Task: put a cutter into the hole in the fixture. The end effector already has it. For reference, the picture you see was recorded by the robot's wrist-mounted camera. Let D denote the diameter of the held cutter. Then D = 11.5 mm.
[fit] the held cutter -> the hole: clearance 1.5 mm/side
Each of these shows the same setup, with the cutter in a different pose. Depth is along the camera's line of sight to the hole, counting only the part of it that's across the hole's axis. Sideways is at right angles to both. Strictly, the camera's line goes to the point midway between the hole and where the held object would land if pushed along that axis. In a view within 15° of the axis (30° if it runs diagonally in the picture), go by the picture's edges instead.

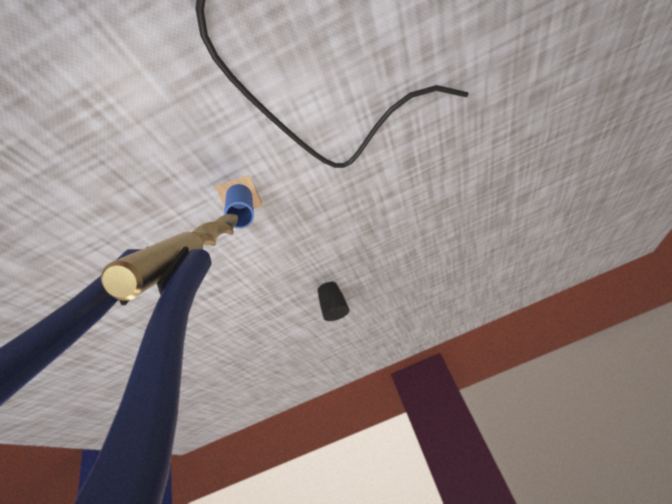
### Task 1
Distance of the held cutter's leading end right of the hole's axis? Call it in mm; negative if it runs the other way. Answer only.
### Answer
-4.1

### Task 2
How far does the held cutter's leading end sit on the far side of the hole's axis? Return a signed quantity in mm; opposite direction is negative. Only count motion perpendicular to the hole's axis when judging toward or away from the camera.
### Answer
2.5
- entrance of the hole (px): (239, 215)
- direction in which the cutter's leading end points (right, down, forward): [0.00, -0.23, 0.97]

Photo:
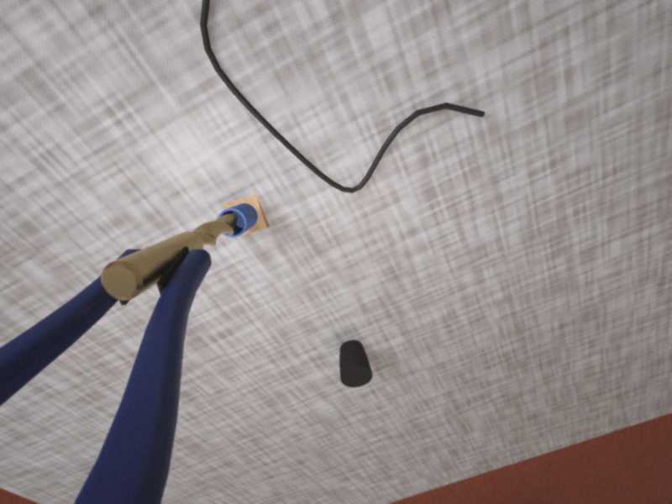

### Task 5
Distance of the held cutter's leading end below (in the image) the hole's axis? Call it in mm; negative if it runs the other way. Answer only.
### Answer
0.0

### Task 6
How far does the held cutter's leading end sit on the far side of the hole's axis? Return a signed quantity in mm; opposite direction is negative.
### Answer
0.0
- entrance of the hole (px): (231, 223)
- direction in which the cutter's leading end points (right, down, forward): [0.00, -0.23, 0.97]

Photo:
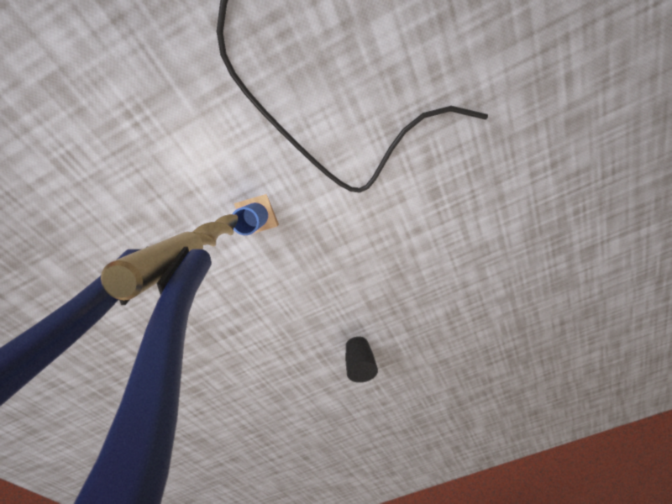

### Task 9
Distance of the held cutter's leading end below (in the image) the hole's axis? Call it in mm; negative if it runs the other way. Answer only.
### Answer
-2.6

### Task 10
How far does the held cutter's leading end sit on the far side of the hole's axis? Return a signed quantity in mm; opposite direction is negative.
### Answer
4.7
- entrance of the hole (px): (244, 221)
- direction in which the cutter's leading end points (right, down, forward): [0.00, -0.22, 0.97]

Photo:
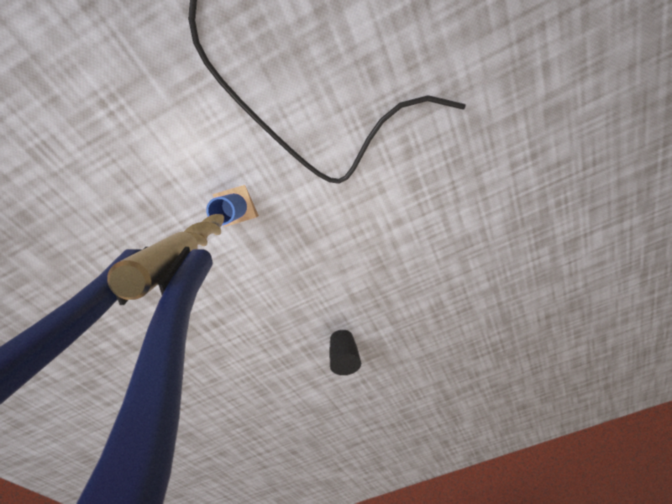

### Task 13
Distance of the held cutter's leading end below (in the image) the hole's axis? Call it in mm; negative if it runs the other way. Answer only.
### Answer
5.7
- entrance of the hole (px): (220, 211)
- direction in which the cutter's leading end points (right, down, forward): [-0.09, -0.22, 0.97]

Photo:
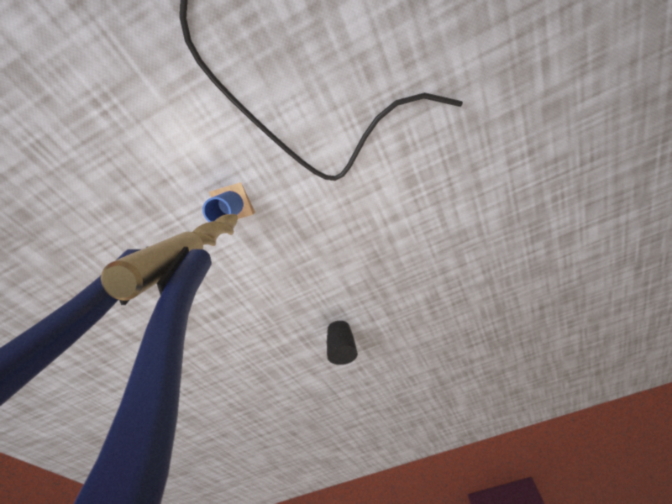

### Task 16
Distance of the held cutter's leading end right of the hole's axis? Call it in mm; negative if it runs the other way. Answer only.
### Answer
11.6

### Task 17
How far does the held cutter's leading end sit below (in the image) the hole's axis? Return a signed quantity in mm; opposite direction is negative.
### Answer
4.8
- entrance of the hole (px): (216, 211)
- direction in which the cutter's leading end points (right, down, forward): [0.00, -0.23, 0.97]
